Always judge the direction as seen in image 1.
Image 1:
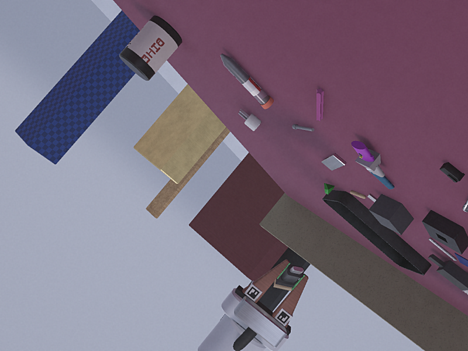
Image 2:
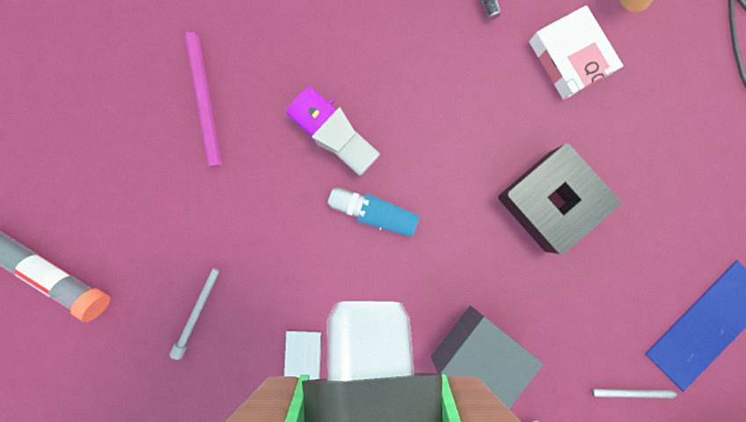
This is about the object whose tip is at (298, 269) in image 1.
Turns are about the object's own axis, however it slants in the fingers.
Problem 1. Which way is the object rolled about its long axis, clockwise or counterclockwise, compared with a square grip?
counterclockwise
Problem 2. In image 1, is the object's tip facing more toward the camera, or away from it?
toward
